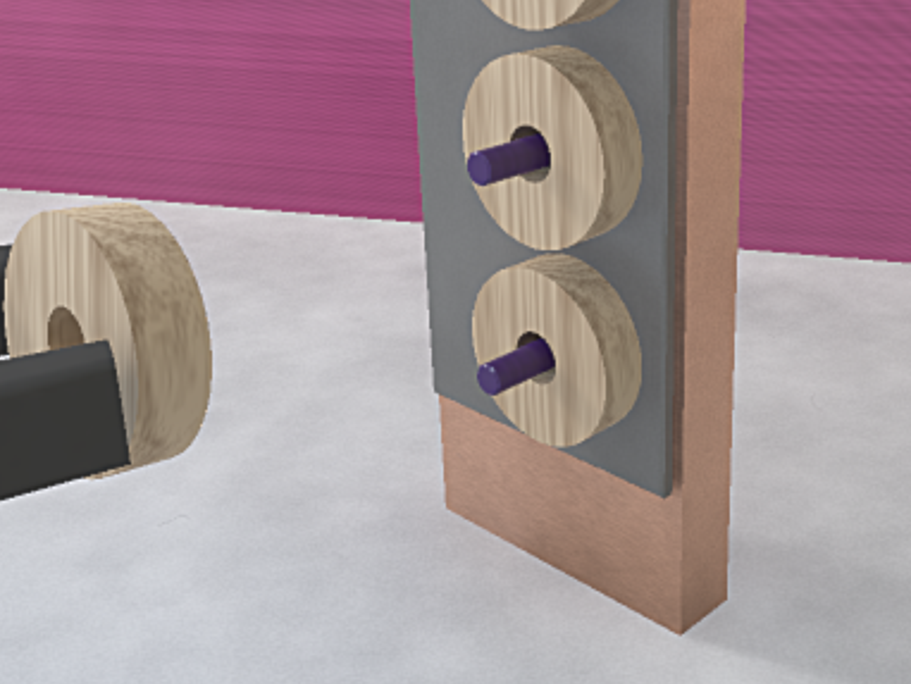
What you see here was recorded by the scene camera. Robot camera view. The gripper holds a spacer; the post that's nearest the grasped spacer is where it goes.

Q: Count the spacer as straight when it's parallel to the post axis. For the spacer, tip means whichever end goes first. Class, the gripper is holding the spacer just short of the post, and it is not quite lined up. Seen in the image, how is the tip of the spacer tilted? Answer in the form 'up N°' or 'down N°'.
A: down 7°
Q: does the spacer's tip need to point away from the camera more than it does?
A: no
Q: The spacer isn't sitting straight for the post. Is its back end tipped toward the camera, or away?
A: Toward
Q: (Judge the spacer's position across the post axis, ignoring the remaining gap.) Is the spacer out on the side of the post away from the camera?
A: Yes
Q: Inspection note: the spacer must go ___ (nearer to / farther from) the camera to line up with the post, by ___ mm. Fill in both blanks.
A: Nearer to, 3.8 mm
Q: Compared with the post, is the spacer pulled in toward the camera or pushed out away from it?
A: Pushed out
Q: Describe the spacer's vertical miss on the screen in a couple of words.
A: Too far down
